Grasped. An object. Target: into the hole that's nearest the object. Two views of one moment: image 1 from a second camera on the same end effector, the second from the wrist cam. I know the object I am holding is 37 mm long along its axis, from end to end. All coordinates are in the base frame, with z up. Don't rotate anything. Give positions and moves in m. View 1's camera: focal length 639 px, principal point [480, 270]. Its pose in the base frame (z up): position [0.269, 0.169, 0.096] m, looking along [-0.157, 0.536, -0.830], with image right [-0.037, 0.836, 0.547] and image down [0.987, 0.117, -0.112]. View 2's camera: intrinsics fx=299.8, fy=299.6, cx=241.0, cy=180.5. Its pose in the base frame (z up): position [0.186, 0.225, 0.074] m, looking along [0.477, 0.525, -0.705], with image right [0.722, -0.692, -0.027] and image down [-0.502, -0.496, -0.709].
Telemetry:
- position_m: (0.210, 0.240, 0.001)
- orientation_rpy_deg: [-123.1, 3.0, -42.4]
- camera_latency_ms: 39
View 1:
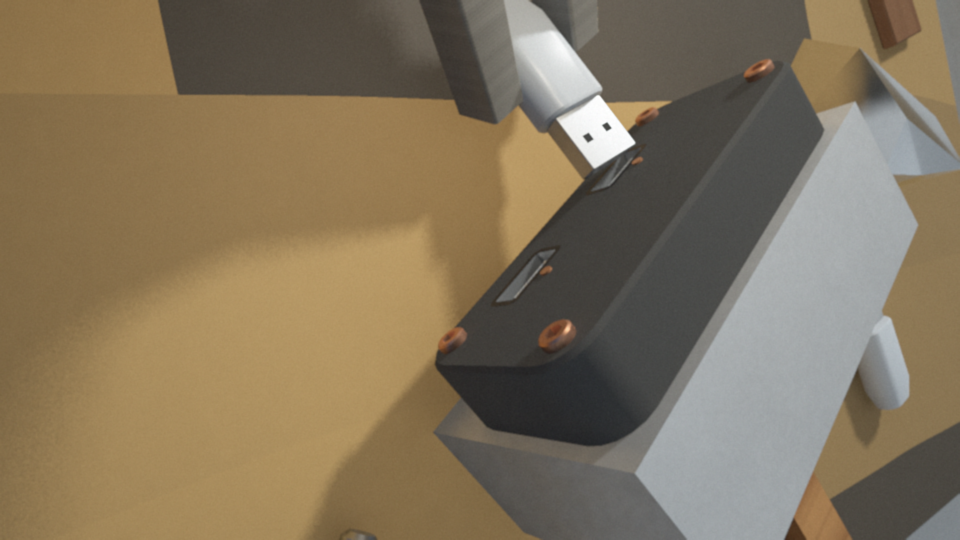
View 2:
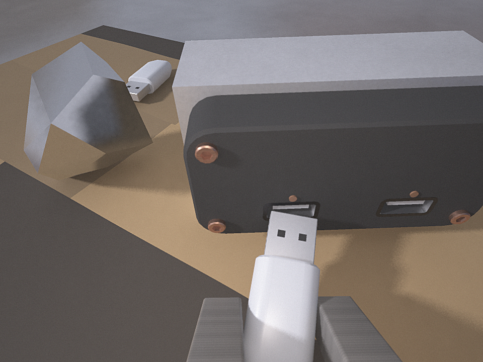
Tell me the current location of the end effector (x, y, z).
(0.210, 0.240, 0.001)
